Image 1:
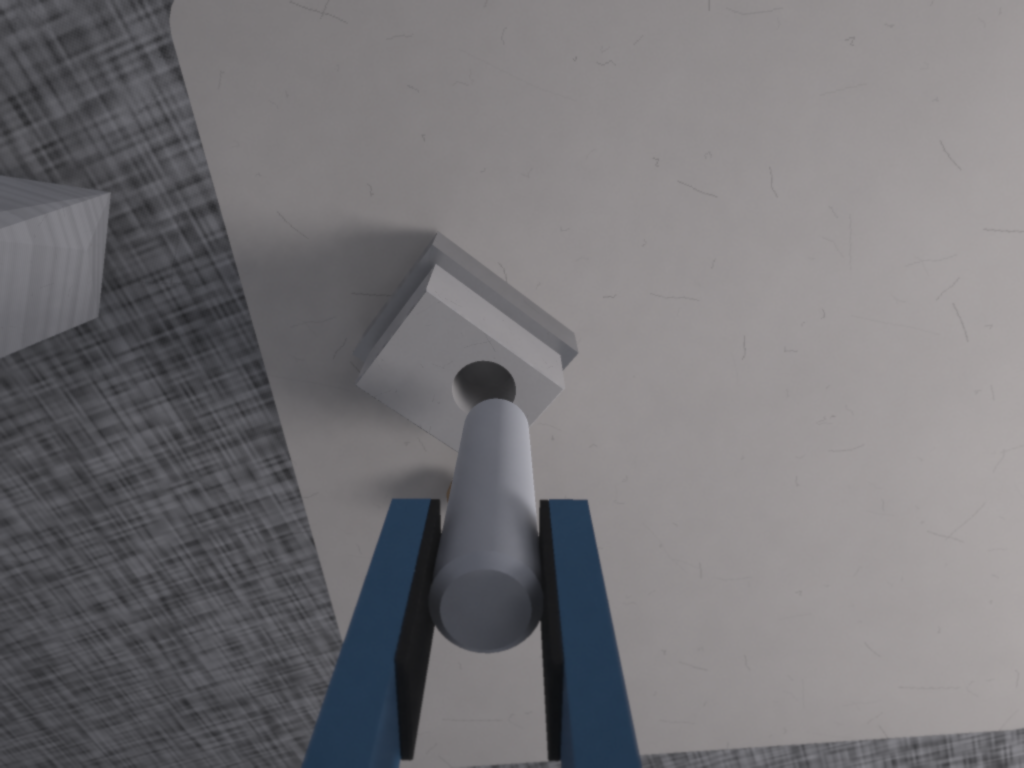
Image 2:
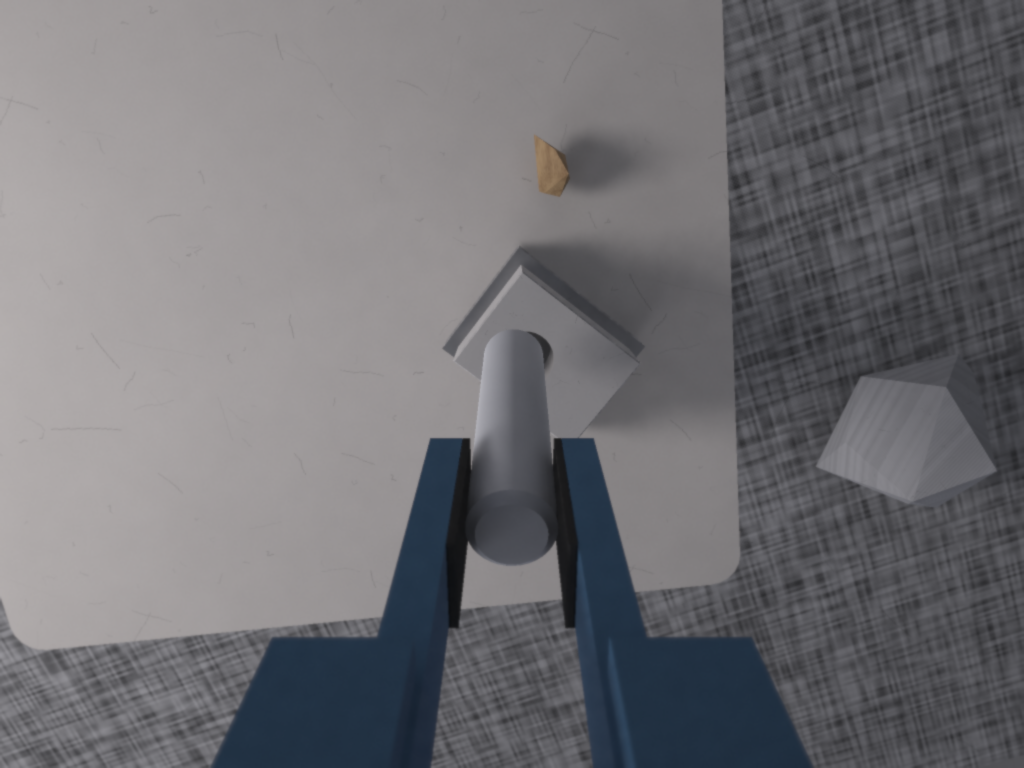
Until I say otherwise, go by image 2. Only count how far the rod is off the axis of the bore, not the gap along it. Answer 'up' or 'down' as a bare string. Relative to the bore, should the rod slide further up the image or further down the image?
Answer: down

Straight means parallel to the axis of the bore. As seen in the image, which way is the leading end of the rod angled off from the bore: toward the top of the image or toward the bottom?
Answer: top

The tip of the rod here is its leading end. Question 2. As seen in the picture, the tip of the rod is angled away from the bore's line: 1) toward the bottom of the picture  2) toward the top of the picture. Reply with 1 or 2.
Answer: 2

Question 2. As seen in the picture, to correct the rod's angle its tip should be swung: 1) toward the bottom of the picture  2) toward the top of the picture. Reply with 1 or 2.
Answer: 1

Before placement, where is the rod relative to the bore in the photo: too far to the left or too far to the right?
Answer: It's too far to the left.

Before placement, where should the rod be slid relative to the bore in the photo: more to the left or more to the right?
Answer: It should be slid more to the right.
